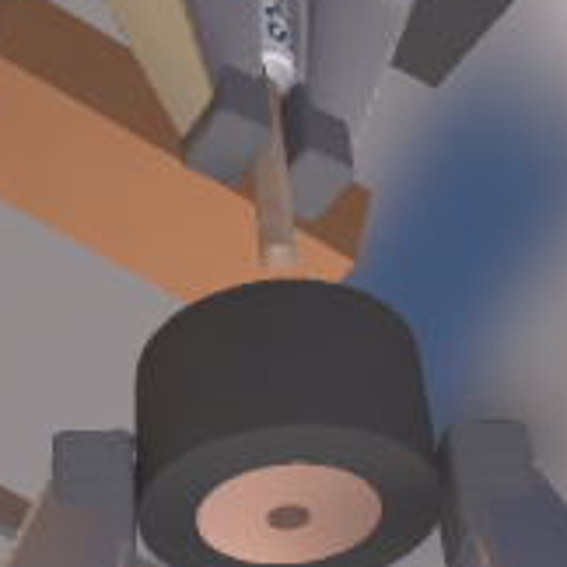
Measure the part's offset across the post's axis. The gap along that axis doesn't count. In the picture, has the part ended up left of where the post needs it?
Yes
